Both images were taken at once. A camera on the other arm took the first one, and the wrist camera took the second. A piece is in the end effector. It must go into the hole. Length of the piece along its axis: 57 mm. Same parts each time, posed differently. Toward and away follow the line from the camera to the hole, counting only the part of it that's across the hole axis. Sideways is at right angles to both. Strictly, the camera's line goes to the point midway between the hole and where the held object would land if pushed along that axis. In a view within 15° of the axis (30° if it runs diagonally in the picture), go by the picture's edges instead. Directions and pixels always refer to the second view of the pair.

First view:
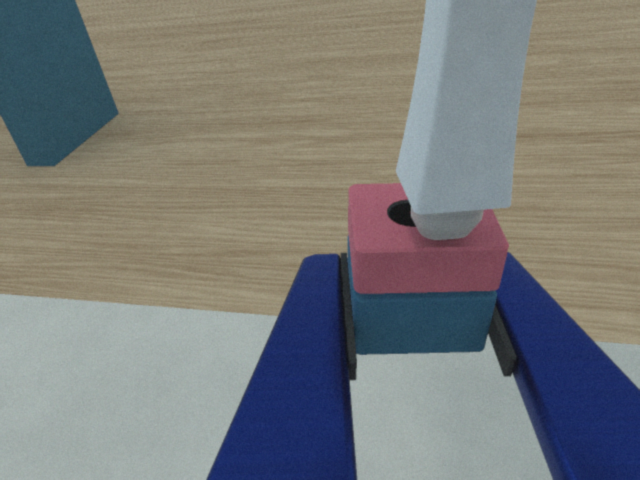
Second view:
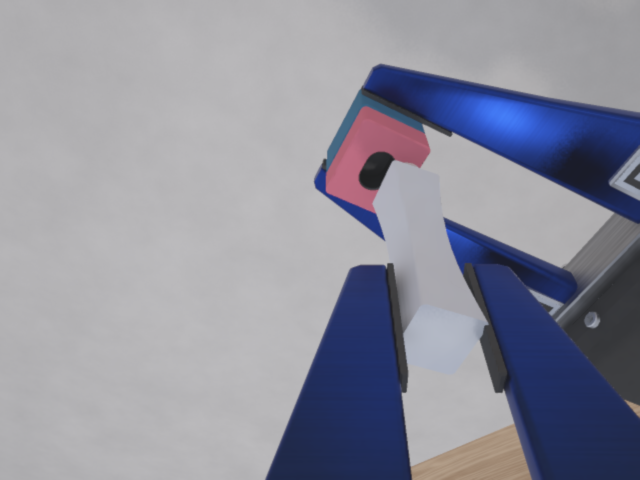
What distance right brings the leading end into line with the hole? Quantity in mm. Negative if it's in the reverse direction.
-6.0
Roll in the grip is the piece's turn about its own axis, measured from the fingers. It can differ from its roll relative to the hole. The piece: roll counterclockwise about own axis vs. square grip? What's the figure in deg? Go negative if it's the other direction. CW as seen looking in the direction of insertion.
-21
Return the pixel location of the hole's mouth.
[377, 171]

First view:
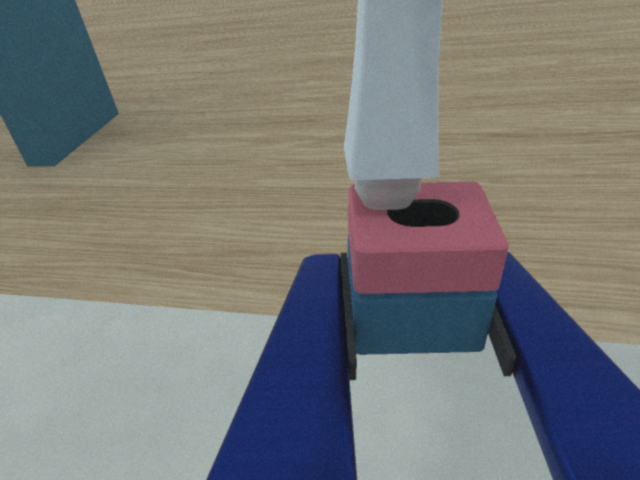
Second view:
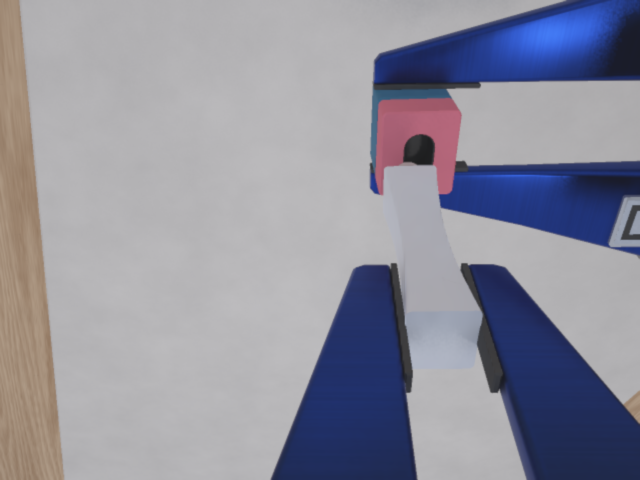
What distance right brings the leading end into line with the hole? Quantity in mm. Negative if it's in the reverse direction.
4.6
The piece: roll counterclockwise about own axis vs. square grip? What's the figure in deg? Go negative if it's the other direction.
1
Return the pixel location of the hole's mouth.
[418, 155]

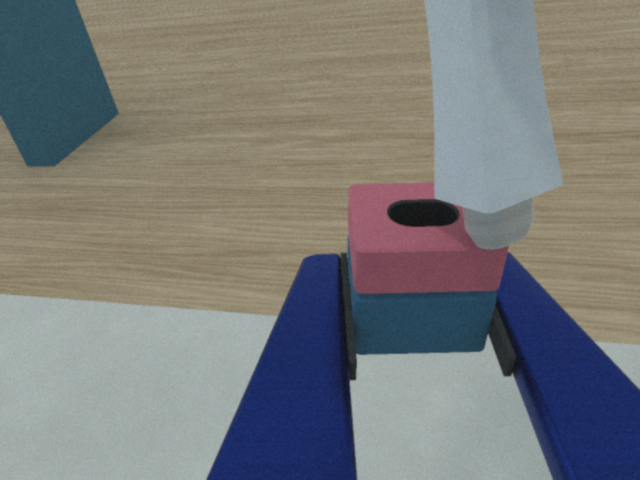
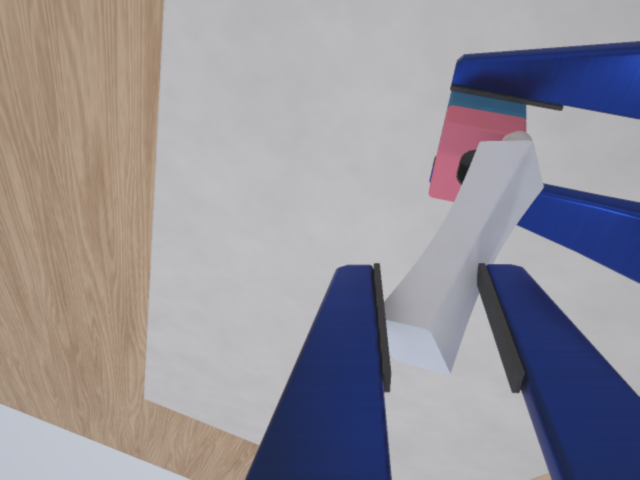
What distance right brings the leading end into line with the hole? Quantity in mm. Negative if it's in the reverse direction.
-10.4
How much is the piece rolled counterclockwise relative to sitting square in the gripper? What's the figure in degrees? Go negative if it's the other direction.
26
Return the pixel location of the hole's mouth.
[474, 169]
